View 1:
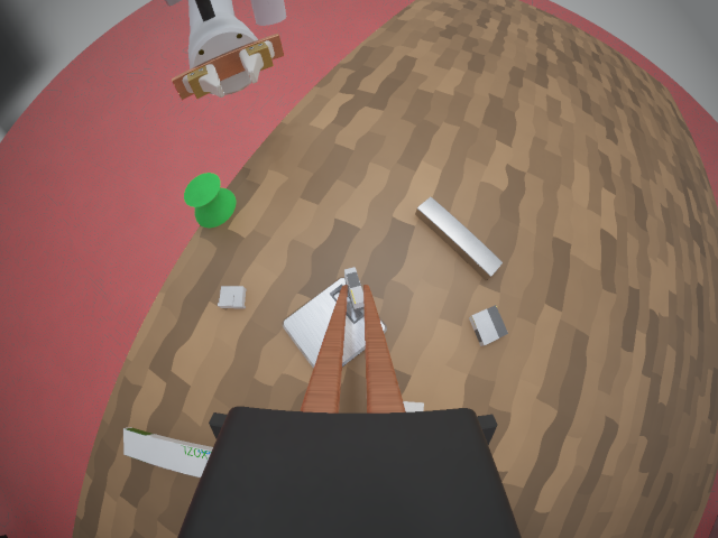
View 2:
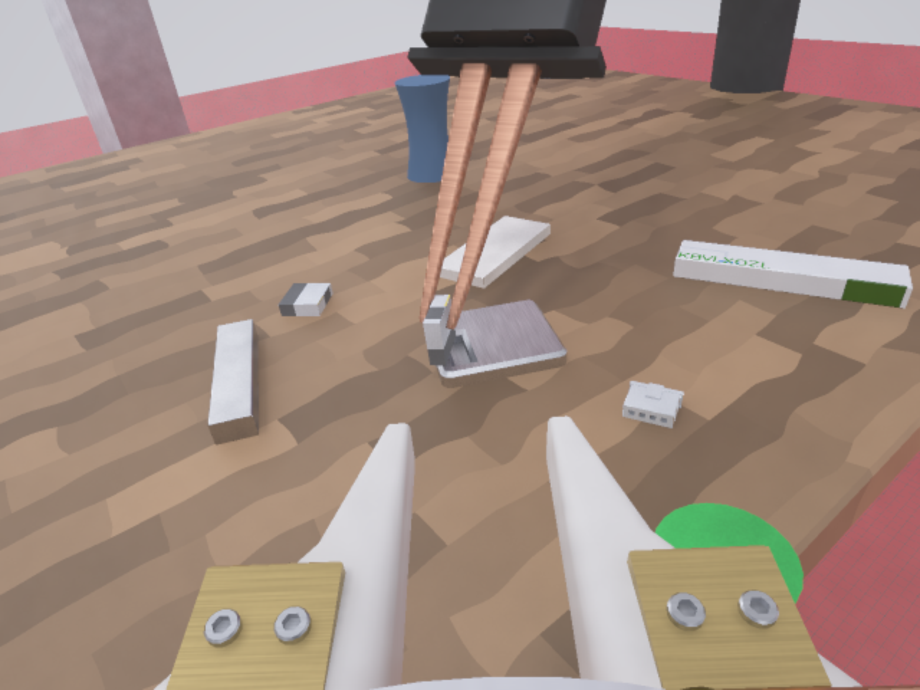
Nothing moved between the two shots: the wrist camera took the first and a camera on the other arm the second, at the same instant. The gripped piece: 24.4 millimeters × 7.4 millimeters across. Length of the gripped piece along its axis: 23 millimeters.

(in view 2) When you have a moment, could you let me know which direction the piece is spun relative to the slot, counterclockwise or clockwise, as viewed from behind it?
Clockwise

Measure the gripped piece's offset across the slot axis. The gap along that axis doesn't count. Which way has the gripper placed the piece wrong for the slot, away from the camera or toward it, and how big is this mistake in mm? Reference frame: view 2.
Toward the camera, 3.1 mm.

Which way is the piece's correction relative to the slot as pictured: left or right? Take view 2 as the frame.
Right

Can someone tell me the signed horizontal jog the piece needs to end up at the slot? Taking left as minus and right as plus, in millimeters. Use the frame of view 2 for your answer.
+7.2 mm

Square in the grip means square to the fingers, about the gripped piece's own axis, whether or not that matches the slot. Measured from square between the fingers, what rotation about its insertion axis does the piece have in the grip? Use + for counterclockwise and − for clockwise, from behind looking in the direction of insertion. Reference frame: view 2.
17°

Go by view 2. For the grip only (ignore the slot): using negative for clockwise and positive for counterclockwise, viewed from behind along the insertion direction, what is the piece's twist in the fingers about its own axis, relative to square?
17°
